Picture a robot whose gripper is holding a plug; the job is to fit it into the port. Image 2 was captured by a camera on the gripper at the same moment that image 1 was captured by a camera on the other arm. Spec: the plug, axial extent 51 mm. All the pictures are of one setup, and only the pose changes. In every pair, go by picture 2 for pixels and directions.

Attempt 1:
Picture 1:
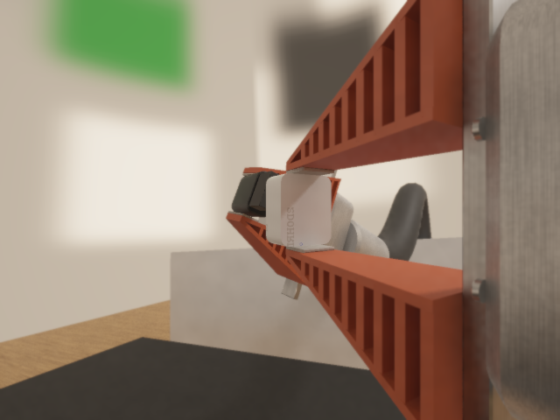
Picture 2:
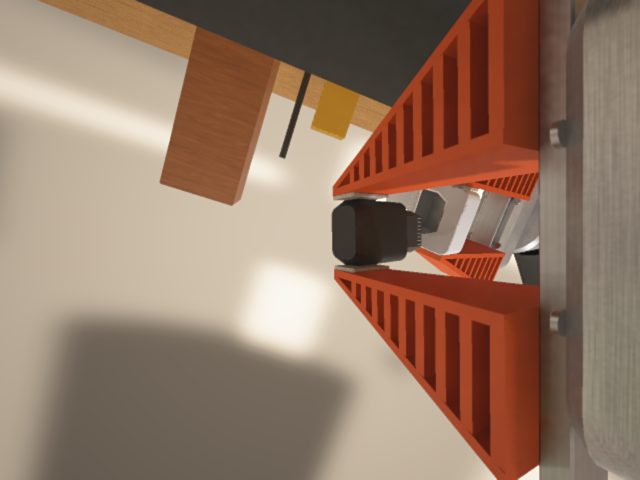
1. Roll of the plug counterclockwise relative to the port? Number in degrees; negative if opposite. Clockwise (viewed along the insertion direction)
21

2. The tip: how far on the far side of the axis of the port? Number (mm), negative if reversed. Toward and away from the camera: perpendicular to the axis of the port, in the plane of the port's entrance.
5
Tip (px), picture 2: [408, 231]

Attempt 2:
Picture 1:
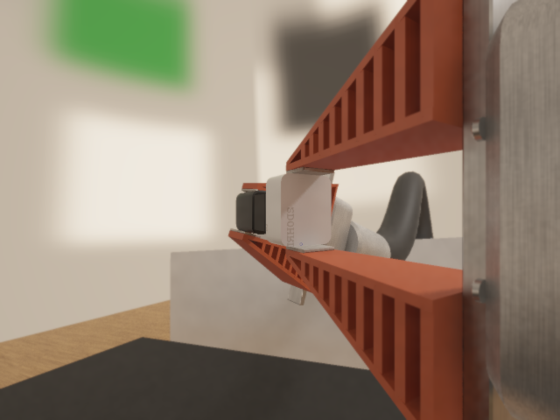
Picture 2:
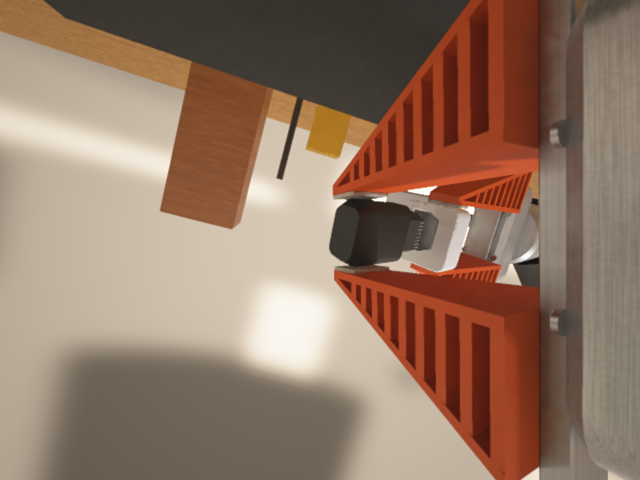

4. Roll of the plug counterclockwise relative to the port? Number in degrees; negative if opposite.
0

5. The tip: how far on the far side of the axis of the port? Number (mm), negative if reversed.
0
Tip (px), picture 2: [408, 231]

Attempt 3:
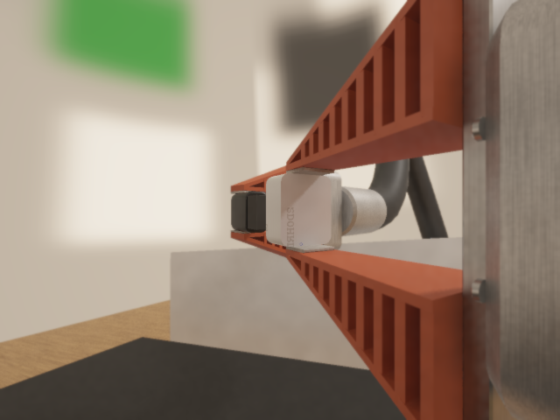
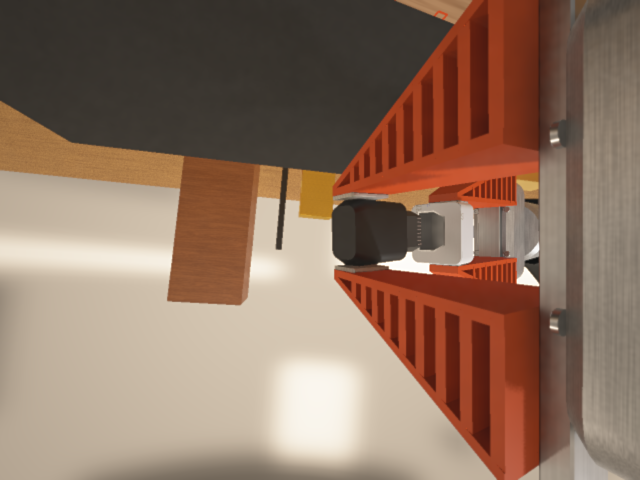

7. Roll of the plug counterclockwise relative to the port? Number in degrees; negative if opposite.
0

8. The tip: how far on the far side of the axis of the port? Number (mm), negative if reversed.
0
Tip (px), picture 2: [408, 231]

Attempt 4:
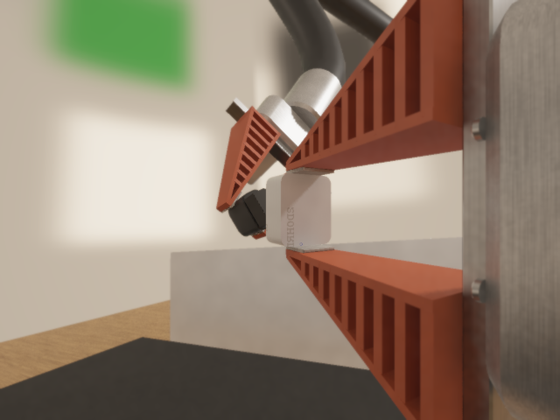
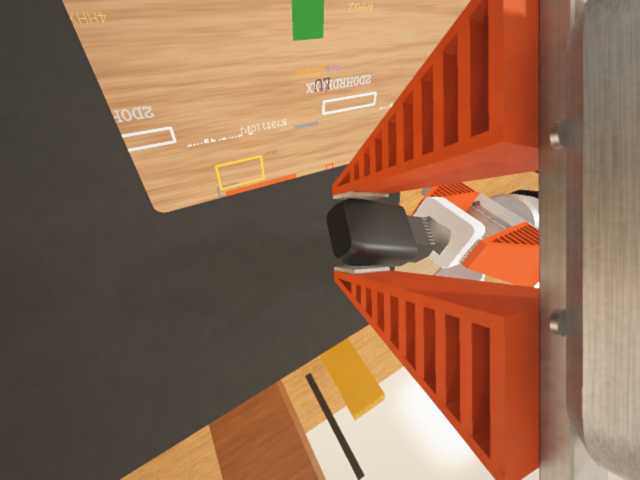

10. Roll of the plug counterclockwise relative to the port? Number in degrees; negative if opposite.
-27

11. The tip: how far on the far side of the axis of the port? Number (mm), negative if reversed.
-7
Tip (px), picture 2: [420, 237]

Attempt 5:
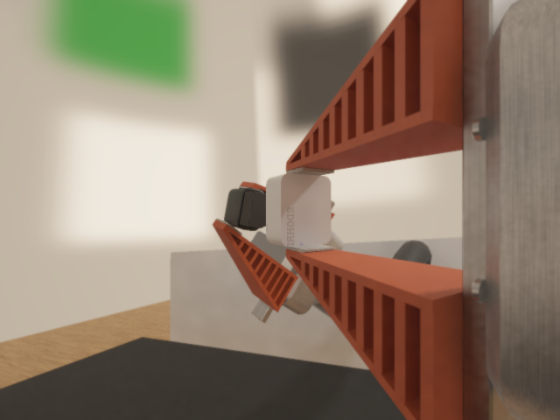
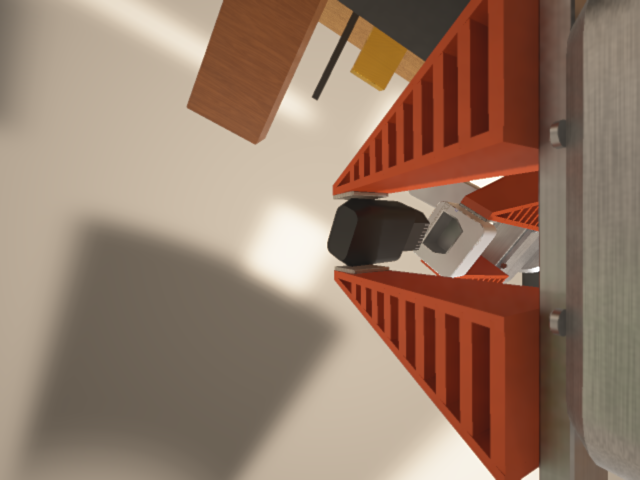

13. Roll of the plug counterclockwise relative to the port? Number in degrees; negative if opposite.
10

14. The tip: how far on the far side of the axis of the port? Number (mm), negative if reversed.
4
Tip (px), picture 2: [413, 230]
